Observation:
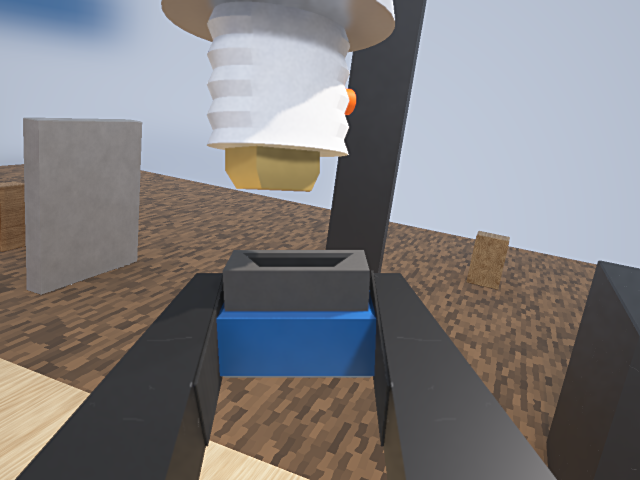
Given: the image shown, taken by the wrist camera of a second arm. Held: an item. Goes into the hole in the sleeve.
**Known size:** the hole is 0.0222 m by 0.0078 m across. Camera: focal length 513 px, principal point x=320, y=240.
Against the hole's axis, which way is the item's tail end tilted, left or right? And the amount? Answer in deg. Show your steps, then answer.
Tip at x=280, y=190
30 mm back along its center line: x=282, y=38
If it were straight, that would be at x=277, y=29
The difference has a component of 4.6 px right
At about 5.23 px/mm, that's 4.6 / 5.23 = 0.9 mm
Its tail end leans asin(0.9 / 30) = 2° that way, so its tip points left
=> Right, 2 deg

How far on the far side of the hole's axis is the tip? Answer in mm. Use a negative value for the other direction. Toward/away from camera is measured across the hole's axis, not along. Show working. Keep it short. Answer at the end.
Tip at x=280, y=190, hole at x=297, y=259
Gap along the axis ≈ 15.7 mm
Pushed straight in, it lands at x=282, y=263
Its miss has a component of 4.0 px closer to the camera
Scale that way ≈ 1.5 px/mm
Offset = 4.0 / 1.5 = 2.7 mm
=> -2.7

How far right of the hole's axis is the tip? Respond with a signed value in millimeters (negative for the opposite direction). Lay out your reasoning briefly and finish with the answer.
Tip at x=280, y=190, hole at x=297, y=259
Gap along the axis ≈ 15.7 mm
Pushed straight in, it lands at x=282, y=263
Its miss has a component of 15.2 px left
Scale that way ≈ 4.72 px/mm
Offset = 15.2 / 4.72 = 3.2 mm
=> -3.2

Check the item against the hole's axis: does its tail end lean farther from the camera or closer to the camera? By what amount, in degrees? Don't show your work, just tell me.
Farther, 13 deg

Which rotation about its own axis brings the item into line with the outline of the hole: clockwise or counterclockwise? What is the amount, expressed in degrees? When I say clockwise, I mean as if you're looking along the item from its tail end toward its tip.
Clockwise, 32 deg
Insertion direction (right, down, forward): [0.00, 0.96, 0.28]
